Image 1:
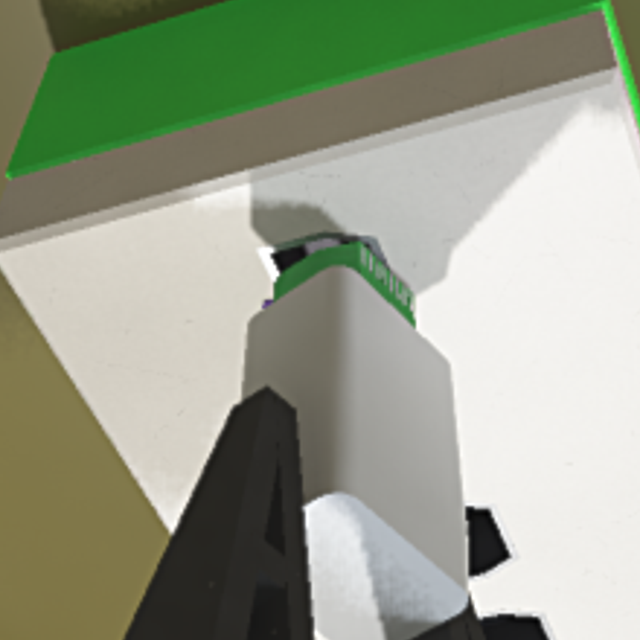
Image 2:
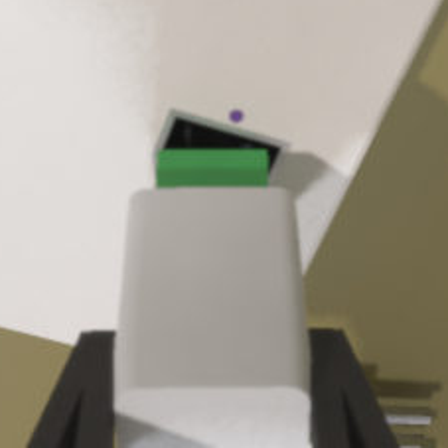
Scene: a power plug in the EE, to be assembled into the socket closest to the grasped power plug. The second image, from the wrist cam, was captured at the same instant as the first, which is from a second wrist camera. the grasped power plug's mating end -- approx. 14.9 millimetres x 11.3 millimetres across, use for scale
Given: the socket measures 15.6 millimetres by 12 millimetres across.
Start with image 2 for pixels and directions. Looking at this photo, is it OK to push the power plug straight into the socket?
Not yet. Tilt the power plug's back end 3 degrees closer to the camera, pivoting on its leading end. Twist it 19 degrees clockwise, as seen from its back end. Move the power plug 1.7 mm closer to the camera. Then push it straight in.
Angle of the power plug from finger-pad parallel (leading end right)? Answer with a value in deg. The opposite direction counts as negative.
0
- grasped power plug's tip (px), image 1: [350, 290]
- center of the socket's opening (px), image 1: [337, 287]
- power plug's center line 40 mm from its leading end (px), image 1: [351, 560]
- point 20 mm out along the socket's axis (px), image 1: [331, 410]
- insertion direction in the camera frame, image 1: [0.01, -0.54, 0.84]
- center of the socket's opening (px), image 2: [214, 165]
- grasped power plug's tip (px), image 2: [212, 181]
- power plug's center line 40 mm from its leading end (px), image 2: [212, 417]
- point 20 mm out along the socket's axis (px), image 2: [214, 262]
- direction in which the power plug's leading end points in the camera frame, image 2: [-0.02, -0.51, 0.86]
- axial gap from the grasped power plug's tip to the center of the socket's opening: 1.4 mm
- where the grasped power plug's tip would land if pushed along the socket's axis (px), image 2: [212, 175]
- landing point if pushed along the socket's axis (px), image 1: [350, 282]
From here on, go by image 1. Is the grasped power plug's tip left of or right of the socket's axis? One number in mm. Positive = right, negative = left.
1.5
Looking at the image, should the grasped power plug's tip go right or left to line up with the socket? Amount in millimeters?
left, 1.5 mm
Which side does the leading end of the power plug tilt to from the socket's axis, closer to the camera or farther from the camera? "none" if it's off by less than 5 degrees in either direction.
none
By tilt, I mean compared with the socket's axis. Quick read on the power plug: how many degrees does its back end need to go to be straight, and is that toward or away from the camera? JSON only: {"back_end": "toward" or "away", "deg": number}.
{"back_end": "away", "deg": 2}
